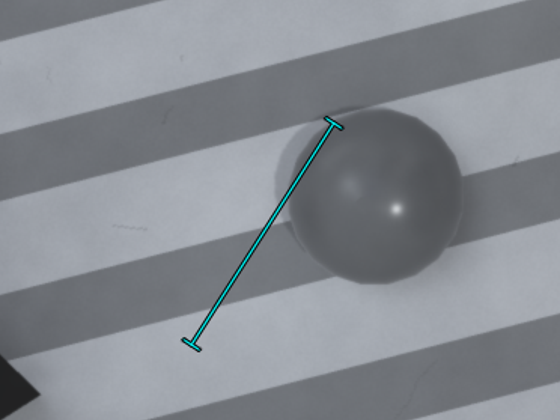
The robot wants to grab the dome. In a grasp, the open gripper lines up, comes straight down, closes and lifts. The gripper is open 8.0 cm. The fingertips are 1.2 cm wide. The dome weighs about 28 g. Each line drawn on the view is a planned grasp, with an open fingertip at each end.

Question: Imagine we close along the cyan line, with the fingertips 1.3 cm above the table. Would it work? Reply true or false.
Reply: false
